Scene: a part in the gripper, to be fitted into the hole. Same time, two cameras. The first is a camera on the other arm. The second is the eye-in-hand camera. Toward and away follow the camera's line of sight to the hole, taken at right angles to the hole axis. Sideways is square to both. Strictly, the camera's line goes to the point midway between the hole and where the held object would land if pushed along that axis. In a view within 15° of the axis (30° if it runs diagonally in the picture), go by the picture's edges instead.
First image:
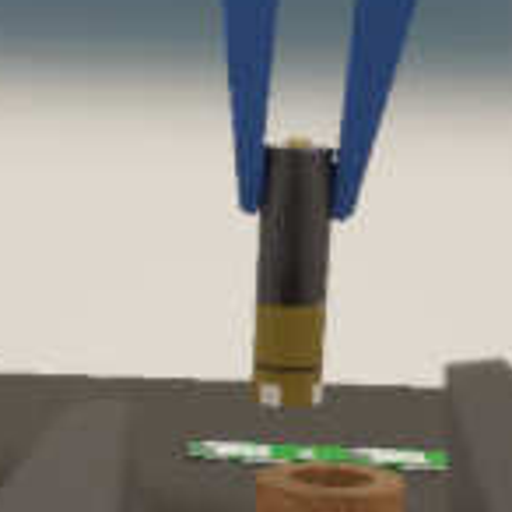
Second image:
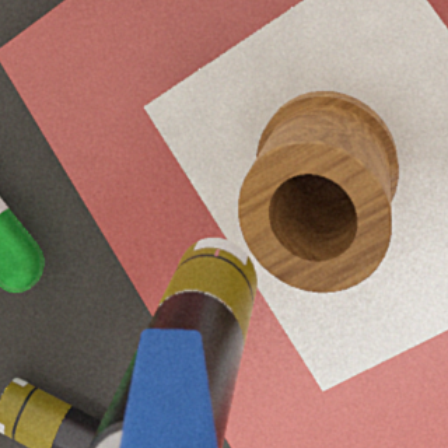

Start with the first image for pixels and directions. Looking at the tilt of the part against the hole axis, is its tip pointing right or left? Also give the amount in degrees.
1° left

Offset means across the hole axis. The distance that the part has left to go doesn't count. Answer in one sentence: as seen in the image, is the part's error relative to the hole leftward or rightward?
Its error is leftward.

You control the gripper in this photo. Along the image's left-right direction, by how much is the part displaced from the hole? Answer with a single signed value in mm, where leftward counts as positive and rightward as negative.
+9.7 mm

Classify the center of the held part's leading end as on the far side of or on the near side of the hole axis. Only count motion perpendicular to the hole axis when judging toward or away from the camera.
far side

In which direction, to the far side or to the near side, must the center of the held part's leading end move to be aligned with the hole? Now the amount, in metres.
0.0145 m to the near side

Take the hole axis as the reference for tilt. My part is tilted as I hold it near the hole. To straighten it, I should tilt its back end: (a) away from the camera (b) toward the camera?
a
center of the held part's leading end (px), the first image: [285, 400]
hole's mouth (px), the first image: [331, 477]
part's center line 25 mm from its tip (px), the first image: [292, 276]
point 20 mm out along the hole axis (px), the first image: [336, 374]
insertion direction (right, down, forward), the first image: [-0.04, 0.97, 0.23]
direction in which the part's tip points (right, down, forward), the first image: [-0.04, 0.95, 0.30]
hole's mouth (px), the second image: [312, 217]
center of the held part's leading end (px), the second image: [217, 276]
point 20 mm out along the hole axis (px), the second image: [300, 263]
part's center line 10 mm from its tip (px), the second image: [208, 304]
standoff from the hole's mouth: 0.0121 m
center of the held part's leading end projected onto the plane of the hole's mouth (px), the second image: [231, 248]
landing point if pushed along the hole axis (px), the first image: [283, 459]

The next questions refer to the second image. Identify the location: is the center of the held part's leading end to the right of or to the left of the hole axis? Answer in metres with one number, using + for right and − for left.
-0.0118

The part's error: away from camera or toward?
Away from the camera.

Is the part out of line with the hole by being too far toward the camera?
No
